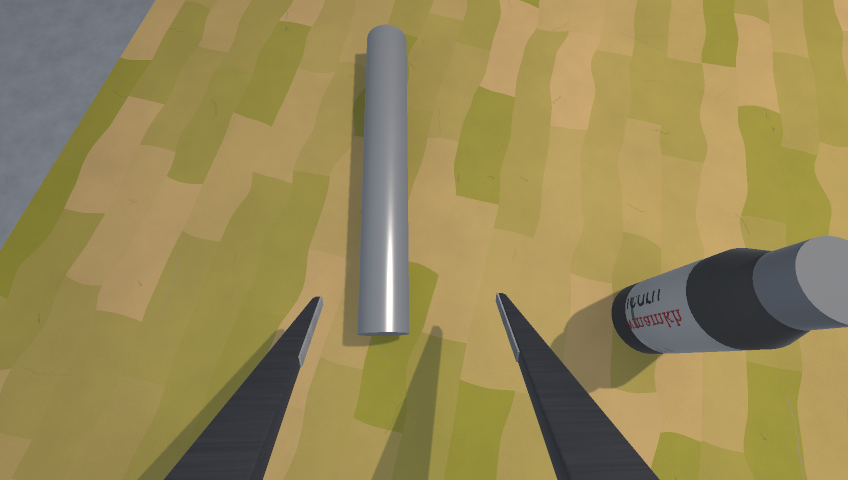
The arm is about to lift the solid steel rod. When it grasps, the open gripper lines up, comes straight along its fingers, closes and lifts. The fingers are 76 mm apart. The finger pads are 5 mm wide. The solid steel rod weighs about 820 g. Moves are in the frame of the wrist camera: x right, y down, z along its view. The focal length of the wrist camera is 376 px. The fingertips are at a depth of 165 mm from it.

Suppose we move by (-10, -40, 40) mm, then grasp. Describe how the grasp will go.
It slips out of the fingers as they lift.

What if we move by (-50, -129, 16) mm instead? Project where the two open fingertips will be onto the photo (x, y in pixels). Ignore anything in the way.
(226, 25) and (386, 25)

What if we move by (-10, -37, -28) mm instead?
(275, 211) and (484, 208)

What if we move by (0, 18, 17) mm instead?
(332, 331) and (489, 328)
